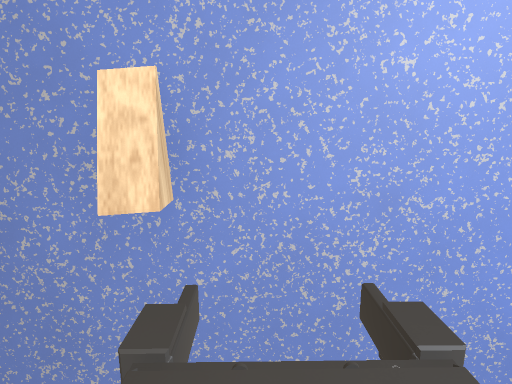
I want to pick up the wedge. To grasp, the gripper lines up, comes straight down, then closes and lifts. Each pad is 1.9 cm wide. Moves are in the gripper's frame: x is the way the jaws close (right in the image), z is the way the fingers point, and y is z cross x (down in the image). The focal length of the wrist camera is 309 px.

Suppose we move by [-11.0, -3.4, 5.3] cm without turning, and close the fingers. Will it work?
No.

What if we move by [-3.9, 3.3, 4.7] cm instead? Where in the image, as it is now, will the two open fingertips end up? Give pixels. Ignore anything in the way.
[153, 308] and [272, 307]

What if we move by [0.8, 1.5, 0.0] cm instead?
[217, 329] and [374, 327]
